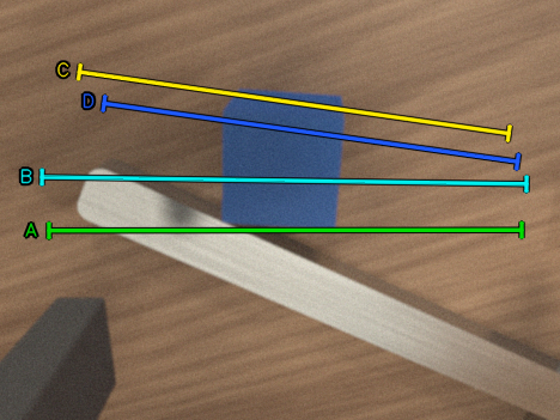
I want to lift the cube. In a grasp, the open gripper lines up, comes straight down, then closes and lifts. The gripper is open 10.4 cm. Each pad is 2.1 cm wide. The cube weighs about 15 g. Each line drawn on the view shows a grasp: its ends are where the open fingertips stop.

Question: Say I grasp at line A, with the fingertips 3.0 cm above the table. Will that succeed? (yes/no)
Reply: no
